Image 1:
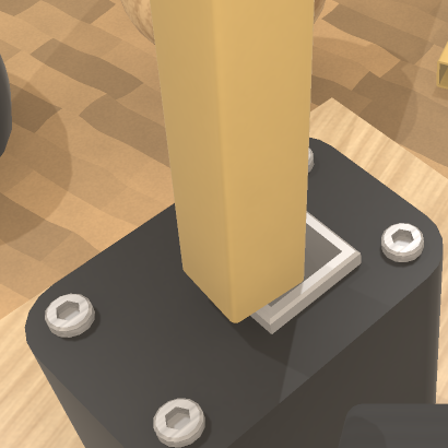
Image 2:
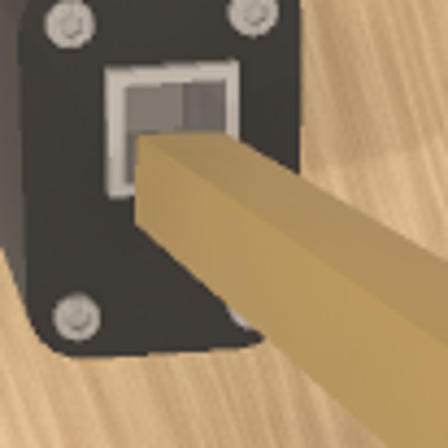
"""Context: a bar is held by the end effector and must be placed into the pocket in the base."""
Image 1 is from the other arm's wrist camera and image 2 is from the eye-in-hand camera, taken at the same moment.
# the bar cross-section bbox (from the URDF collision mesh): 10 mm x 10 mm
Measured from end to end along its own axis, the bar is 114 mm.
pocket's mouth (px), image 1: x=275, y=252
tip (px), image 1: x=243, y=273
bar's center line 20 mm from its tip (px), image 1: x=238, y=152
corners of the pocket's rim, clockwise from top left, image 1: x=208, y=253, x=279, y=202, x=342, y=251, x=271, y=307
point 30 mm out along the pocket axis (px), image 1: x=242, y=53
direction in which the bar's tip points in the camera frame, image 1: [-0.15, 0.61, 0.78]
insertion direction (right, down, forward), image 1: [-0.04, 0.62, 0.78]
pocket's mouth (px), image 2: x=175, y=132
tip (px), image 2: x=181, y=178
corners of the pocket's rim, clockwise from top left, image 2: x=123, y=86, x=226, y=79, x=226, y=177, x=124, y=184
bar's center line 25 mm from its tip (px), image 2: x=267, y=241
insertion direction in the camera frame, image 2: [-0.03, -0.26, 0.97]
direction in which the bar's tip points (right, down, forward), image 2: [-0.10, -0.19, 0.98]
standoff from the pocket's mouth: 1 mm
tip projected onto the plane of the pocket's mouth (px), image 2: x=178, y=176
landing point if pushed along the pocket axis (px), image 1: x=245, y=278

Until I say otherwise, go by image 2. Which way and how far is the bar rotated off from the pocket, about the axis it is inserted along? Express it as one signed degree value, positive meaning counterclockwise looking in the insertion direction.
-3.5°

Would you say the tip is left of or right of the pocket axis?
right

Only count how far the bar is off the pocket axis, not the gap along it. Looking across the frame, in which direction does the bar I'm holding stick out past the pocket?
To the right.

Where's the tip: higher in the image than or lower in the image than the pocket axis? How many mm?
5 mm lower

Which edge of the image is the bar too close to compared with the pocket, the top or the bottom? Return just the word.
bottom

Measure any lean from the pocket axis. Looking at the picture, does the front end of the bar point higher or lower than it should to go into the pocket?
lower

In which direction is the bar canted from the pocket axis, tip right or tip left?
left

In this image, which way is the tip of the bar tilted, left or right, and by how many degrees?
Left, 4.3 degrees

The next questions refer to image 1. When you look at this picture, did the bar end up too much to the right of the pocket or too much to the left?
left

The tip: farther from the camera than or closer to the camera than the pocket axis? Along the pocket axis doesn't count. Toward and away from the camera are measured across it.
closer
